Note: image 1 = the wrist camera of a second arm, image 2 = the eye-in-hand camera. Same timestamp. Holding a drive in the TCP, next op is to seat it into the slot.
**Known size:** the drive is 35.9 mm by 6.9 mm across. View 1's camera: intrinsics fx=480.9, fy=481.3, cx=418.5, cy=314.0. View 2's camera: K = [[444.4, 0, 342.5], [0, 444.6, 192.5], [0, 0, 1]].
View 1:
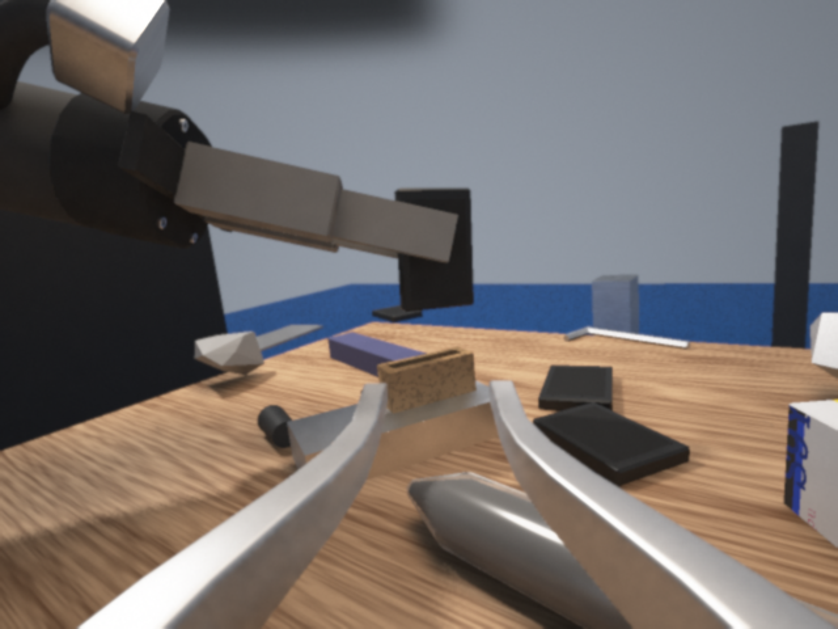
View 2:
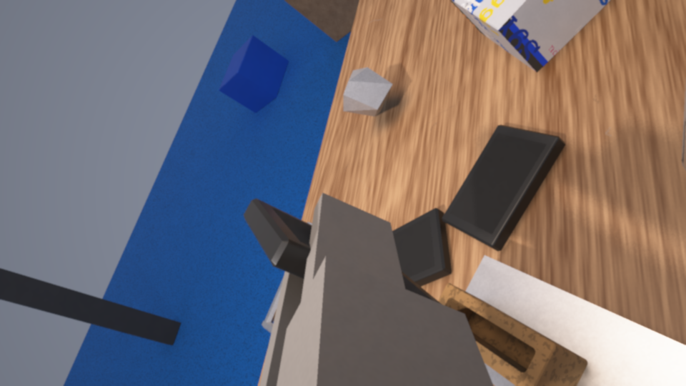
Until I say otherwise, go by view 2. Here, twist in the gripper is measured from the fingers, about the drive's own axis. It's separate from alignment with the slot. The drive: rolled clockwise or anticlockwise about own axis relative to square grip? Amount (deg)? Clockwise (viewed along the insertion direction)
15.5 degrees anticlockwise
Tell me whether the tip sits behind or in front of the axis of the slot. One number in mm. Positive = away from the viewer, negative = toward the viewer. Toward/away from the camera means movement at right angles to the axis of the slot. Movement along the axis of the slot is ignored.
+9
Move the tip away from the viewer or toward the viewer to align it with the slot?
Toward
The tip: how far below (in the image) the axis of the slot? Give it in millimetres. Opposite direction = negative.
-1
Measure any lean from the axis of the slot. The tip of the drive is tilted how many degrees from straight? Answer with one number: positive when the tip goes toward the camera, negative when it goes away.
+4.0°
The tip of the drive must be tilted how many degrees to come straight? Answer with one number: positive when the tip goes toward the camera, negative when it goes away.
-4.0°
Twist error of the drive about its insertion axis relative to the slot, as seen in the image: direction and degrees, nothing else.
clockwise 4.2°
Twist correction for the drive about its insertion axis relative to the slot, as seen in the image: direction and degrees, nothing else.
counterclockwise 4.2°
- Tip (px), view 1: [437, 307]
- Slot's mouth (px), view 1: [425, 358]
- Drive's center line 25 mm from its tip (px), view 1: [435, 255]
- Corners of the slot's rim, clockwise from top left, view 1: [387, 364], [455, 349], [462, 352], [393, 368]
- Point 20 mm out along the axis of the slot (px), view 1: [421, 317]
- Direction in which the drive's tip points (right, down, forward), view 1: [0.05, 0.99, 0.15]
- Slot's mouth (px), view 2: [482, 331]
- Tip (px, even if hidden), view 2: [416, 296]
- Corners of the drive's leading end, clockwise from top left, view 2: [394, 268], [453, 317], [444, 332], [386, 280]
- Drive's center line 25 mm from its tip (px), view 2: [353, 268]
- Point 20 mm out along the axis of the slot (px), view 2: [442, 312]
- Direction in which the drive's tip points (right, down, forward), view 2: [0.78, 0.43, 0.45]
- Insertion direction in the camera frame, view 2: [0.75, 0.43, 0.51]
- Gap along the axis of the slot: 23 mm
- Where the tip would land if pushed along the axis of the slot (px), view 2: [462, 318]
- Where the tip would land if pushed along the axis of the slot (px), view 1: [442, 354]
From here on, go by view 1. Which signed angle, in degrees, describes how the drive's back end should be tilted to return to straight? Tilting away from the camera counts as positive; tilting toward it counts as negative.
-2.6°
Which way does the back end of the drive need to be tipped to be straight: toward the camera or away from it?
The back end needs to be tipped toward the camera.
